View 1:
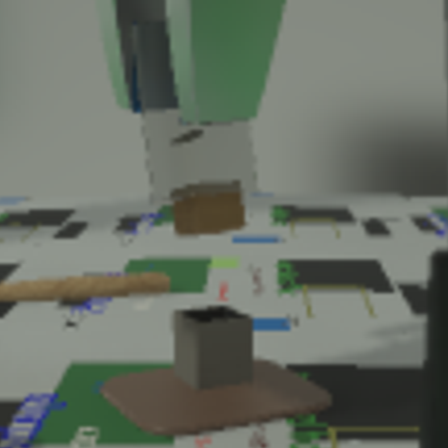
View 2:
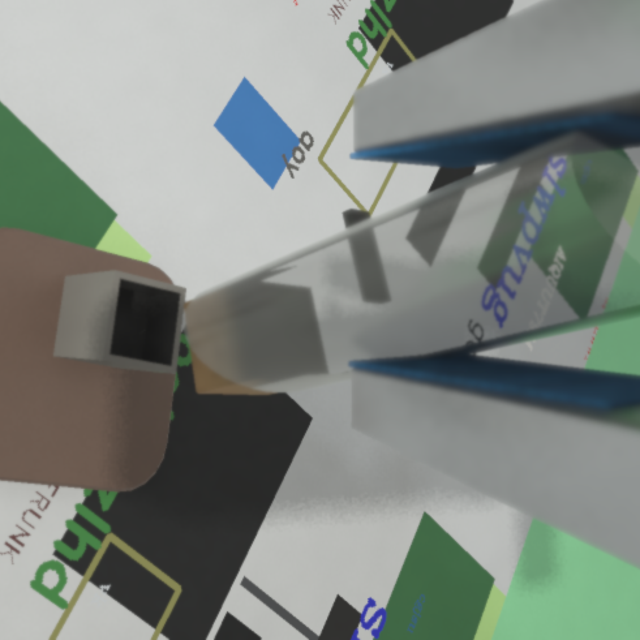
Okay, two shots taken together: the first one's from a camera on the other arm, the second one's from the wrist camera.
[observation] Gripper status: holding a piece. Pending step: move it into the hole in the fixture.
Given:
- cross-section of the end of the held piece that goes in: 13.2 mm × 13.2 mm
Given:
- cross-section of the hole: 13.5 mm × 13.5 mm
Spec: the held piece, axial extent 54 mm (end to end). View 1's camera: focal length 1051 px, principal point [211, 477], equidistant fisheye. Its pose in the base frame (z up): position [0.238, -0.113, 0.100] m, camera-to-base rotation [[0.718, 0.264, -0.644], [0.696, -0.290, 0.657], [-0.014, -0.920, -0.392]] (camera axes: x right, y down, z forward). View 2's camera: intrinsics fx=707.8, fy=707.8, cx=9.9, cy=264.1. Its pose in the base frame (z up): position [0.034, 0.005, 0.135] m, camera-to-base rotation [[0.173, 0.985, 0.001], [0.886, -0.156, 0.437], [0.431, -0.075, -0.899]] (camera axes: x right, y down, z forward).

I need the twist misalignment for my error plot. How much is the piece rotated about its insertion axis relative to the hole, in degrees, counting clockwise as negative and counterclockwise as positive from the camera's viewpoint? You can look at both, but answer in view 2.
7°
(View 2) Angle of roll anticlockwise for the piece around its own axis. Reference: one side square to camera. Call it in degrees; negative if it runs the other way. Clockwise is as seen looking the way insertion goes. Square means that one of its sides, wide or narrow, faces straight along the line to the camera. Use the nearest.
-15
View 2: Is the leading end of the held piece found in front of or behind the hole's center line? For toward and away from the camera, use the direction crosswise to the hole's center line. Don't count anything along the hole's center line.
in front
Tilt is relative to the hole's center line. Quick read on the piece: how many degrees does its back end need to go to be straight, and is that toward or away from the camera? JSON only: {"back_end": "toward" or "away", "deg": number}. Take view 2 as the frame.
{"back_end": "toward", "deg": 2}
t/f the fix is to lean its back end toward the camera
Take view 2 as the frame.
true
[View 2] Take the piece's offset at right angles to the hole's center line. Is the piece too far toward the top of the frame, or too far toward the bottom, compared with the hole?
Too far toward the bottom
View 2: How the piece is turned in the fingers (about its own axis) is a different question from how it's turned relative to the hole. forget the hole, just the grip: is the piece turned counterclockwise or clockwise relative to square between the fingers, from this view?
clockwise
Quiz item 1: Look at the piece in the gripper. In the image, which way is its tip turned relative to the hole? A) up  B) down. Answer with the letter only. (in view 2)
B
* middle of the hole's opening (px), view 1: [212, 314]
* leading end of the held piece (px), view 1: [210, 232]
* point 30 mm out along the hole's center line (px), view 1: [210, 201]
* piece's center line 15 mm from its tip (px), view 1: [203, 174]
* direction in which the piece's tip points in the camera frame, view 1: [0.12, 0.98, 0.17]
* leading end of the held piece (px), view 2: [222, 350]
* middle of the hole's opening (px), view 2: [146, 322]
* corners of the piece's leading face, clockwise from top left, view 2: [183, 306], [247, 312], [261, 393], [196, 391]
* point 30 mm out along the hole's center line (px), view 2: [274, 322]
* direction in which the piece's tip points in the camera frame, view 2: [-0.45, 0.32, 0.83]
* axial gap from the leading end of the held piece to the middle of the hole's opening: 22.6 mm
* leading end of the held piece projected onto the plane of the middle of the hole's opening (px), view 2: [133, 345]
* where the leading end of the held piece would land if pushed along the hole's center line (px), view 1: [212, 318]
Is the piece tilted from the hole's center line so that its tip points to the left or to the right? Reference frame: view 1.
right
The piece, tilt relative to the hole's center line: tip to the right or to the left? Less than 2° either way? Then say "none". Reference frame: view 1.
right
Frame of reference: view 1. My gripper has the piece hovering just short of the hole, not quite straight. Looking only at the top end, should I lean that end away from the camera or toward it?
Toward the camera.
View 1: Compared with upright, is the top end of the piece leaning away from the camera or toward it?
away
